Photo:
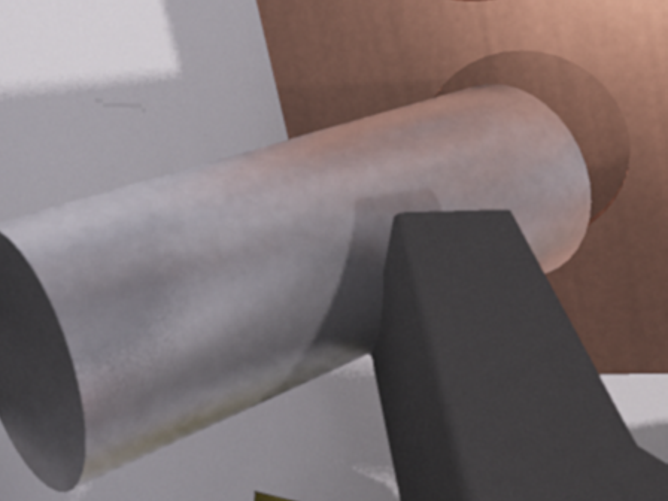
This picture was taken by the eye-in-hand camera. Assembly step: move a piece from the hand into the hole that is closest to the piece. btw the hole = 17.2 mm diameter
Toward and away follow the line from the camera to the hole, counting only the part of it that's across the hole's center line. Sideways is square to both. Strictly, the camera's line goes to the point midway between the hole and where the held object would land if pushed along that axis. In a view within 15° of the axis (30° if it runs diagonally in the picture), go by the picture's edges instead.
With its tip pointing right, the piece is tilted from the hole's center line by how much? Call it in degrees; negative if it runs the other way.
26
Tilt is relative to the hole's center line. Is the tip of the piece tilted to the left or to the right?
The tip is tilted to the right.
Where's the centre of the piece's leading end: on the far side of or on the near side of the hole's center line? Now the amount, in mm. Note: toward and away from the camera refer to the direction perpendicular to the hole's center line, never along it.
1.8 mm to the far side
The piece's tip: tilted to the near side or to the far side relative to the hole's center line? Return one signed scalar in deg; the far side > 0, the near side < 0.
-15
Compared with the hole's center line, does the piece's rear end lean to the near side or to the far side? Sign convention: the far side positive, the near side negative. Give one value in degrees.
15
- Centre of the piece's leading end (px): [503, 180]
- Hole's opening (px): [521, 148]
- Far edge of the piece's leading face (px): [474, 255]
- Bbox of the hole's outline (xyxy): [421, 50, 629, 242]
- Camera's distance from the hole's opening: 9.0 cm
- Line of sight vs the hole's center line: 18°
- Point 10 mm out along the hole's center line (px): [502, 183]
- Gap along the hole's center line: 4.3 mm
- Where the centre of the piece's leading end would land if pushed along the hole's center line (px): [511, 166]
